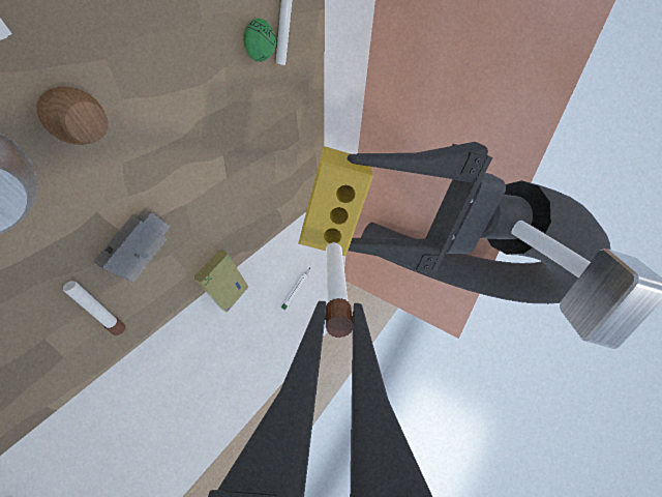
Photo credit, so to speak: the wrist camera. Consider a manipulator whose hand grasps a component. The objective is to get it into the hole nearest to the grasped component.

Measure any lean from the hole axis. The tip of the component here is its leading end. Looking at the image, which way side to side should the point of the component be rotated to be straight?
Right
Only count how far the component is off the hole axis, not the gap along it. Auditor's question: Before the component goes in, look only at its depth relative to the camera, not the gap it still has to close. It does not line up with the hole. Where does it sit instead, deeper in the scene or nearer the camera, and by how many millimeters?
Deeper in the scene, 4 mm
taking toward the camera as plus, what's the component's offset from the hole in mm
-4 mm
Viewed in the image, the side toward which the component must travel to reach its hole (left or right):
Left
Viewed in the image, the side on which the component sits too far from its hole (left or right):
Right
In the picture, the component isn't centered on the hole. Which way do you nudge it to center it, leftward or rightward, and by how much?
Leftward, 1 mm
